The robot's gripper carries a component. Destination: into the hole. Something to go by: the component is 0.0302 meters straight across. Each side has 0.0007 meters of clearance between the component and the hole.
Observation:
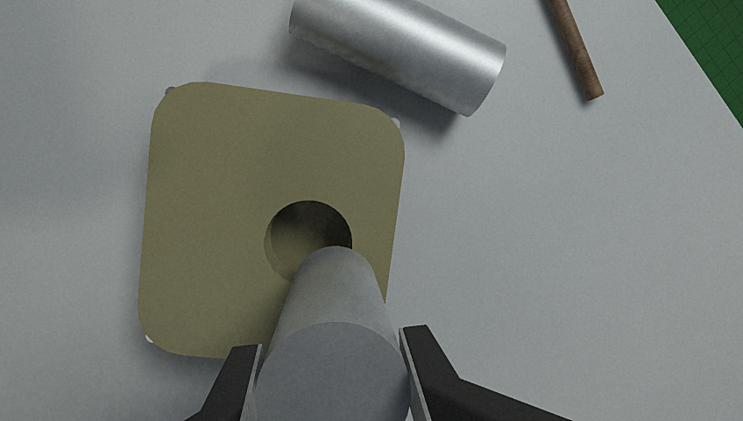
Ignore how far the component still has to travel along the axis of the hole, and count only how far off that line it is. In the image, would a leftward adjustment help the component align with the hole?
Yes
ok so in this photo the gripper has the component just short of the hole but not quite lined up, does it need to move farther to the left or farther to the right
farther to the left
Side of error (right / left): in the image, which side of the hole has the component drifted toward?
Right
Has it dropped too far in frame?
Yes
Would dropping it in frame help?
No
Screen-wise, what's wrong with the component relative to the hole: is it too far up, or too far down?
It's too far down on the screen.
